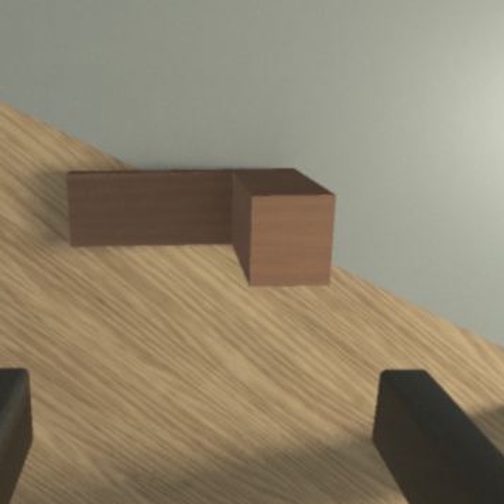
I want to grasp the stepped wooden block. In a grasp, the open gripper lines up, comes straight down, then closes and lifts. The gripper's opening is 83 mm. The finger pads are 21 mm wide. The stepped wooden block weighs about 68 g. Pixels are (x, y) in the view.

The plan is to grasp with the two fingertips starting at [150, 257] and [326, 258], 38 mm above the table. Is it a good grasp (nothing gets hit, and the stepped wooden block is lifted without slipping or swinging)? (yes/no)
yes
